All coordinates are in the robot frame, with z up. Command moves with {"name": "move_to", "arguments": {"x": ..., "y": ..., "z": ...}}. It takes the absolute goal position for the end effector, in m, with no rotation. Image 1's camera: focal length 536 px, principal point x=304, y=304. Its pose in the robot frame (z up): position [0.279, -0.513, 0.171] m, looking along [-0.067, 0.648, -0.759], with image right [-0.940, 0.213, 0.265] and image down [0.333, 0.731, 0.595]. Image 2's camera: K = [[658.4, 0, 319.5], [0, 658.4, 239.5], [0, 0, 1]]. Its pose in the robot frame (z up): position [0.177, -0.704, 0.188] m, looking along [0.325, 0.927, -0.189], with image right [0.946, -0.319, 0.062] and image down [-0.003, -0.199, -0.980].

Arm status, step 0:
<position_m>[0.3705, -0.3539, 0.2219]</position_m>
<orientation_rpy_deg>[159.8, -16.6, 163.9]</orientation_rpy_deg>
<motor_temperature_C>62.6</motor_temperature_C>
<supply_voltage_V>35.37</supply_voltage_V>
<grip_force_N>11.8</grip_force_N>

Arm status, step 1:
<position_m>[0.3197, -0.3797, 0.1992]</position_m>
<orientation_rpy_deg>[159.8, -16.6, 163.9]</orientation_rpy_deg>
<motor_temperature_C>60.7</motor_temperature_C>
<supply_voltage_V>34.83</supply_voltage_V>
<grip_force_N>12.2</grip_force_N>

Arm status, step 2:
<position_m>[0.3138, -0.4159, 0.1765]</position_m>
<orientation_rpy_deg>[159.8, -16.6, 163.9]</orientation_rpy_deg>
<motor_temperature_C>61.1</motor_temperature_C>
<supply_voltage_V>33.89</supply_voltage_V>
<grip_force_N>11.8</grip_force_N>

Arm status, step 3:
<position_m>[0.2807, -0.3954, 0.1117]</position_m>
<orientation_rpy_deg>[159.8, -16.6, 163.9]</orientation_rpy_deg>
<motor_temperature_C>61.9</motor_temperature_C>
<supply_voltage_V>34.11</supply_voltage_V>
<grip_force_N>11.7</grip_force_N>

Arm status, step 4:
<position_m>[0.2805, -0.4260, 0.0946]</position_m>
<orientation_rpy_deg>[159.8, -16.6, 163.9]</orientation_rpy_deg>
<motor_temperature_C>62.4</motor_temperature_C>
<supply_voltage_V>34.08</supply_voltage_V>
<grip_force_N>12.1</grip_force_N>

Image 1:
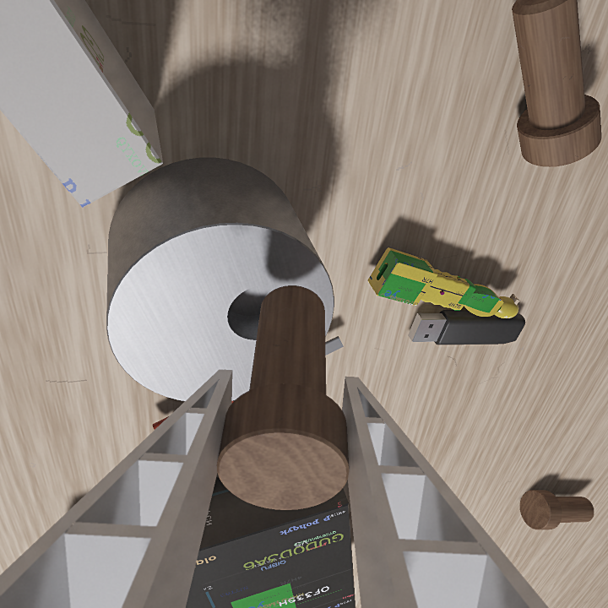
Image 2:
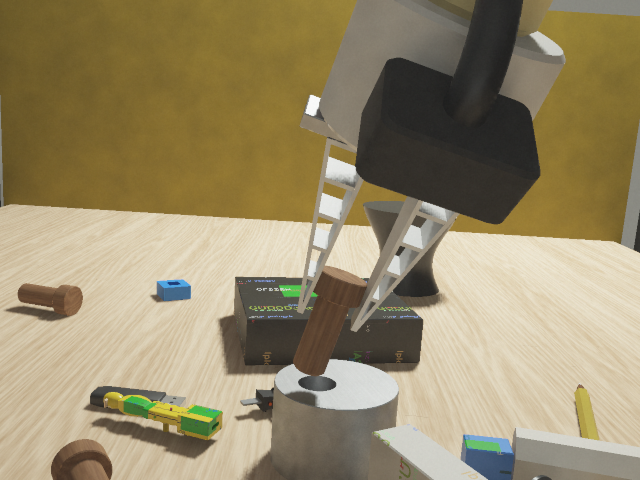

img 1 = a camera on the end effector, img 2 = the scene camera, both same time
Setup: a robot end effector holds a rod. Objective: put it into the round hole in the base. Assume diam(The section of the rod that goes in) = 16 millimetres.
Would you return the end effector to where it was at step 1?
{"name": "move_to", "arguments": {"x": 0.3197, "y": -0.3797, "z": 0.1992}}
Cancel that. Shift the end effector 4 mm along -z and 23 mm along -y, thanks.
{"name": "move_to", "arguments": {"x": 0.2805, "y": -0.4490, "z": 0.0906}}
